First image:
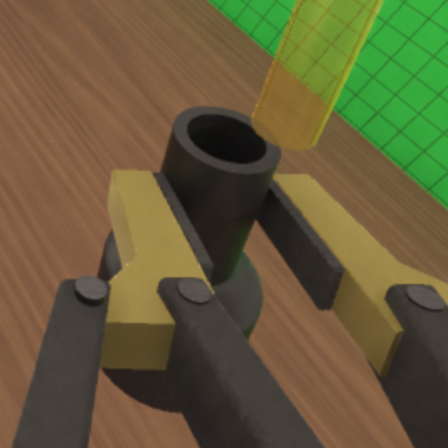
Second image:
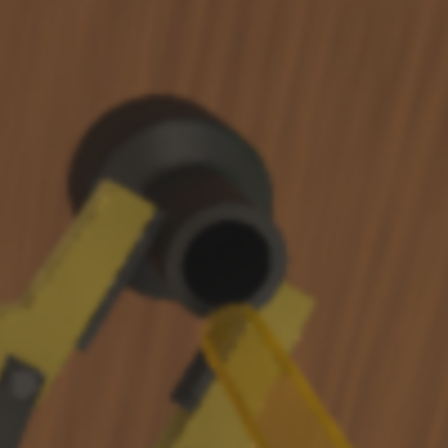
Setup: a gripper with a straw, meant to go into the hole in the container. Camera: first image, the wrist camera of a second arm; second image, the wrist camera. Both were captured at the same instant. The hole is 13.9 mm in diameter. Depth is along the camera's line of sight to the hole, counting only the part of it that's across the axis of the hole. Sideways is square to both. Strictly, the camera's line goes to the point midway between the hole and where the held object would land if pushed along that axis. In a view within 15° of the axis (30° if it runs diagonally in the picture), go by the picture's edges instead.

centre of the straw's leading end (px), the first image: (283, 128)
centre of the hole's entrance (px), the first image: (225, 137)
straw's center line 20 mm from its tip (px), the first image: (325, 31)
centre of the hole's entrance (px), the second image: (226, 263)
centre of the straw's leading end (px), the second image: (234, 336)
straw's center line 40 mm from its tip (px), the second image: (292, 432)
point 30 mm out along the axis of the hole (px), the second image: (273, 316)
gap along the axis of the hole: 9.1 mm
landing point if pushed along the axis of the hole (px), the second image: (221, 319)
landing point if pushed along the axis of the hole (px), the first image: (267, 168)
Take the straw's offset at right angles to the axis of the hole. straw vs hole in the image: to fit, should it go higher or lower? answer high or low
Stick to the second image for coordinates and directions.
high
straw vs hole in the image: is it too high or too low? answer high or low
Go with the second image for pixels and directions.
low
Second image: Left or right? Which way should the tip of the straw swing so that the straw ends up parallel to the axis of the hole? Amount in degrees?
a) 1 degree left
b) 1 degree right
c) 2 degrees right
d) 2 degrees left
d
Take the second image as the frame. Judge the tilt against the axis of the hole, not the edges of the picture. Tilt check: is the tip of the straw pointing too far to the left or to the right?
right
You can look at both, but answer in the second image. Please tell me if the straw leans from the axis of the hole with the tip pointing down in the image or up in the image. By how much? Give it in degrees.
up, 2 degrees
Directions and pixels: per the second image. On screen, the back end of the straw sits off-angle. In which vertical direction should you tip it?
Up
